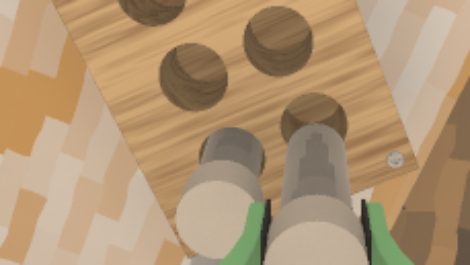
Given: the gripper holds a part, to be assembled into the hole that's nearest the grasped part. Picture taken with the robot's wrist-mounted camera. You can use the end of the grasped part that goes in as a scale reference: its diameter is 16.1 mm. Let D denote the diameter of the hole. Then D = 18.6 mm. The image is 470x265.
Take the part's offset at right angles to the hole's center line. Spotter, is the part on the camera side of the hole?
No
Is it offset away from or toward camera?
Away
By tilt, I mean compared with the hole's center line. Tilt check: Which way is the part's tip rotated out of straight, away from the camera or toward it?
The tip is rotated 2.1° away from the camera.
